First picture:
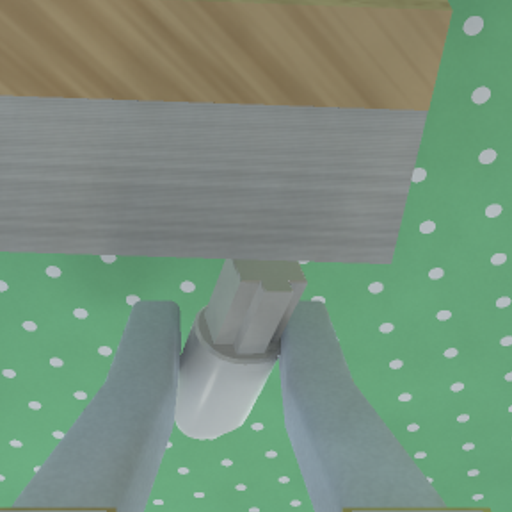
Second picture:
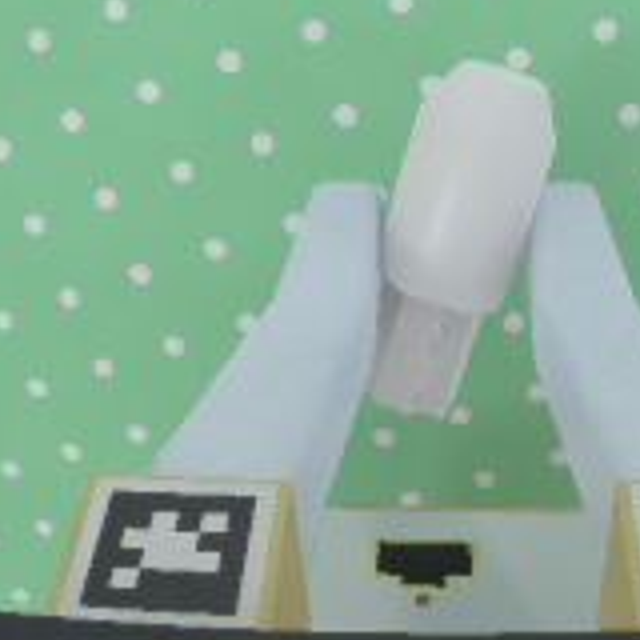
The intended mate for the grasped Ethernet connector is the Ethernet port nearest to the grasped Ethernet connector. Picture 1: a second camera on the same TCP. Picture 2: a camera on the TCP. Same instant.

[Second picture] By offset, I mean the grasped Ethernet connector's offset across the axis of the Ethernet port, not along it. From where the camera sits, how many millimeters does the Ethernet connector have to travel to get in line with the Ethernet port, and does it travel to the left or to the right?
3 mm, to the right
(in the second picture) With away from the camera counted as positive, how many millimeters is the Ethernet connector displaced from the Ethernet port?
5 mm
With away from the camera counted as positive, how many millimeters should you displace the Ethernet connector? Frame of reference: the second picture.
-5 mm
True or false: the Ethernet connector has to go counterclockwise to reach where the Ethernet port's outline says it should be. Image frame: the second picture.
True.
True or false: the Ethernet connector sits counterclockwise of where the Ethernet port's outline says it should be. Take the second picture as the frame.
False.
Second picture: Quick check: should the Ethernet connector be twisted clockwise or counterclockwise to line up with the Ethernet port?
counterclockwise
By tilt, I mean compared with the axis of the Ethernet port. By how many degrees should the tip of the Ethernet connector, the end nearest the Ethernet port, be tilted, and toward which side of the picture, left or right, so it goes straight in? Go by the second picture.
15° to the right
